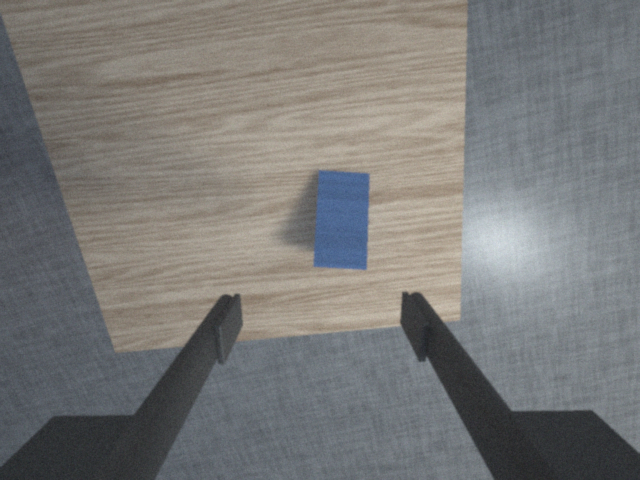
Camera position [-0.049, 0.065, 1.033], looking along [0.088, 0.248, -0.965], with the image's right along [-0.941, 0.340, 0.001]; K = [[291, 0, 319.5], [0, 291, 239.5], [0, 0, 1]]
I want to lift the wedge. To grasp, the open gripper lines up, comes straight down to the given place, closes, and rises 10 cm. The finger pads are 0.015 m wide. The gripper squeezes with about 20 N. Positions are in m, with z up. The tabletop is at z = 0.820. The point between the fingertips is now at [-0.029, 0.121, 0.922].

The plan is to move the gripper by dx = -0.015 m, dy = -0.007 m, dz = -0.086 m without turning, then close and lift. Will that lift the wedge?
Yes.

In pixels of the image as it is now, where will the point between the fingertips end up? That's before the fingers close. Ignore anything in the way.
[338, 232]

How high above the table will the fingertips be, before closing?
0.015 m
